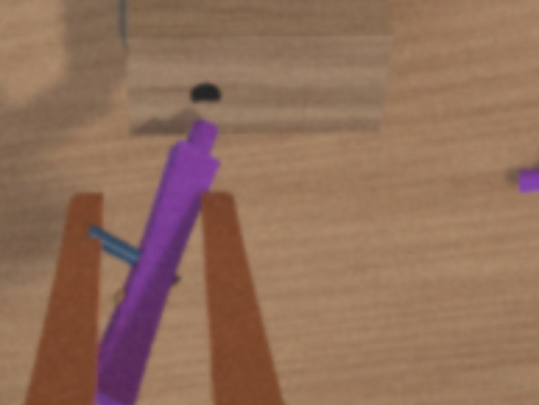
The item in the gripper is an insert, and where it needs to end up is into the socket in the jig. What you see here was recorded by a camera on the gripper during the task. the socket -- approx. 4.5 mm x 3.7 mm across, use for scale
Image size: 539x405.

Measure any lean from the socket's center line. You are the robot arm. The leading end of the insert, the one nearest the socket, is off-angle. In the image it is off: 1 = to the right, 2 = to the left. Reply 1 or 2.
1

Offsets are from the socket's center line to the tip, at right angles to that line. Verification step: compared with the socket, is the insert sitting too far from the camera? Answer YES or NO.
YES

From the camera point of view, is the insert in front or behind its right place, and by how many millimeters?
Behind, 2 mm

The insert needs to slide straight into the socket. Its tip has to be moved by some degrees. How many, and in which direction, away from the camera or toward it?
10 degrees, away from the camera.

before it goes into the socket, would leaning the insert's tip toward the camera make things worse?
yes

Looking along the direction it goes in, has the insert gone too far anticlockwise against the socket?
No
